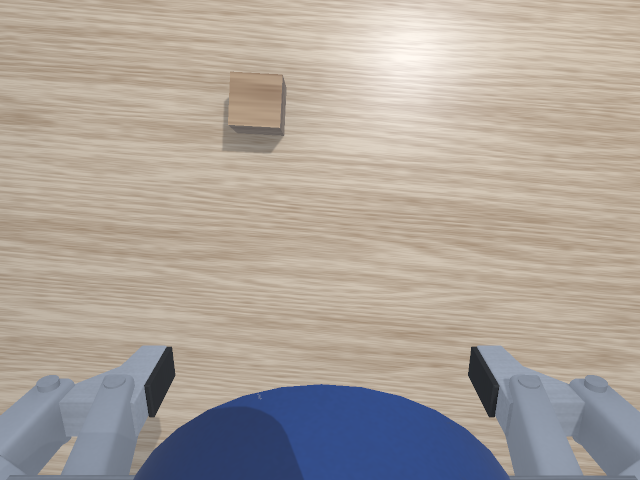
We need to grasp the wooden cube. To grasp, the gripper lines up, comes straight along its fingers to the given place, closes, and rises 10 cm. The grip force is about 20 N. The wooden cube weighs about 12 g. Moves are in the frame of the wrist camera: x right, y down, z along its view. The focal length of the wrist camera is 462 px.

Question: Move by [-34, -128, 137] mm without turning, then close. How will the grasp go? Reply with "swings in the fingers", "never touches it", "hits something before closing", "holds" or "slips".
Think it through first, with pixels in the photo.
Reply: Open fingertips: [191, 72] and [331, 71]
Their height above the table: 6 mm
Way in: clear.
The fingers overlap it by 23 mm from their tips.
Width at the pads: 27 mm
Once gripped, the pads press on it head-on.
Weight: about 12 g
Center of mass: [258, 105]
The pads can hold that.
Answer: holds
